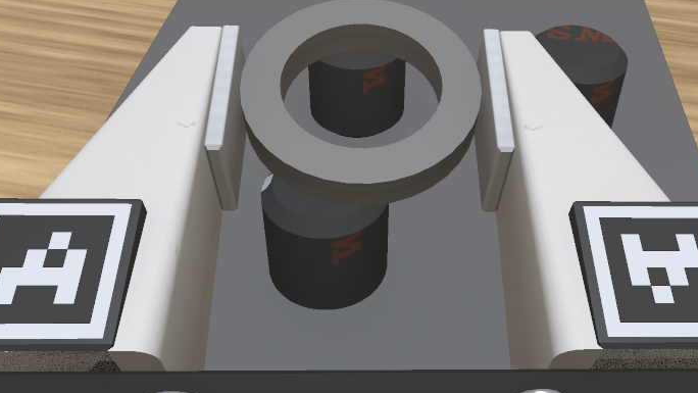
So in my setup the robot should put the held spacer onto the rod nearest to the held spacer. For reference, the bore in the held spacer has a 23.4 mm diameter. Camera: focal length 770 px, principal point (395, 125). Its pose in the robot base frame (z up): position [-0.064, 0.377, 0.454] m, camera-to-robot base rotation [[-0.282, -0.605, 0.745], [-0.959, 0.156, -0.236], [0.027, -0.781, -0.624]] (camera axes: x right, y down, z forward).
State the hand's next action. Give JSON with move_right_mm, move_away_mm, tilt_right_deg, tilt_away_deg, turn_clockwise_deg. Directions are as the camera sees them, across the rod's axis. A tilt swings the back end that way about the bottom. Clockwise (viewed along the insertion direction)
{"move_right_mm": -5.8, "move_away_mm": -3.8, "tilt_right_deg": 0, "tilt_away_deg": 14, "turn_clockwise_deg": 0}
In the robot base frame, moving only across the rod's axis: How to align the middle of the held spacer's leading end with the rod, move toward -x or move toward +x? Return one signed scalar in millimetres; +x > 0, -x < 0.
-2
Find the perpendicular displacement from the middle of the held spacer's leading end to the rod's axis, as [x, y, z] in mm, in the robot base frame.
[-2.4, 6.5, 0.0]
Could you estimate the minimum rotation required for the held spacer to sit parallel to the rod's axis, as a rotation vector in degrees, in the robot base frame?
[3, 14, 0]
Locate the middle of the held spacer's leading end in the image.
(361, 107)
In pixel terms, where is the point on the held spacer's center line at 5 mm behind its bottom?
(361, 86)
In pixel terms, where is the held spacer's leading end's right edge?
(475, 105)
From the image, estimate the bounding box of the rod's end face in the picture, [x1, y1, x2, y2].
[273, 148, 376, 219]
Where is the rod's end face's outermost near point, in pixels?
(324, 219)
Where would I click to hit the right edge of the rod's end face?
(376, 180)
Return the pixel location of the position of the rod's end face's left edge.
(273, 183)
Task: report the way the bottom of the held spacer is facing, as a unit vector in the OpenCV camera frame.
[-0.04, 0.60, 0.80]
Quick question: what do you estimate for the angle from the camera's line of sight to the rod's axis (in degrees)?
47
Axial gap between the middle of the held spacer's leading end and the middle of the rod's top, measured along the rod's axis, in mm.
11 mm
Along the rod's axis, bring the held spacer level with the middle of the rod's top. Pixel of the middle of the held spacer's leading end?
(361, 164)
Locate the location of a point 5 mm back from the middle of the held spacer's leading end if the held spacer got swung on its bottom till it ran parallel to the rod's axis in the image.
(361, 80)
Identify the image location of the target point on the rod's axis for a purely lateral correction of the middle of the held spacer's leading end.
(322, 124)
